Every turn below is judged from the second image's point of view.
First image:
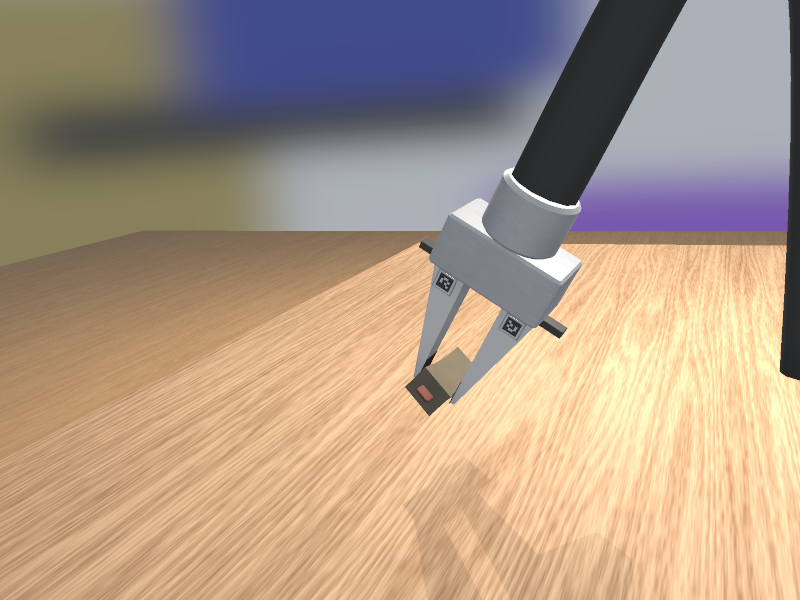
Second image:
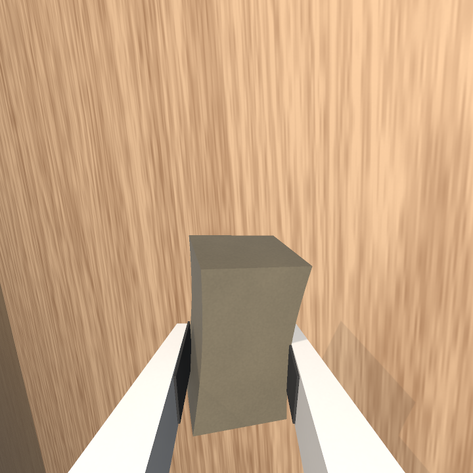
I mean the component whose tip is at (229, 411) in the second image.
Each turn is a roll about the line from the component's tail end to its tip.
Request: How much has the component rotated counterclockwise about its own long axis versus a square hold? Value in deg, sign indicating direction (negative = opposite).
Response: 15
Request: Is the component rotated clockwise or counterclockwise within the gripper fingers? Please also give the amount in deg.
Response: 15° counterclockwise
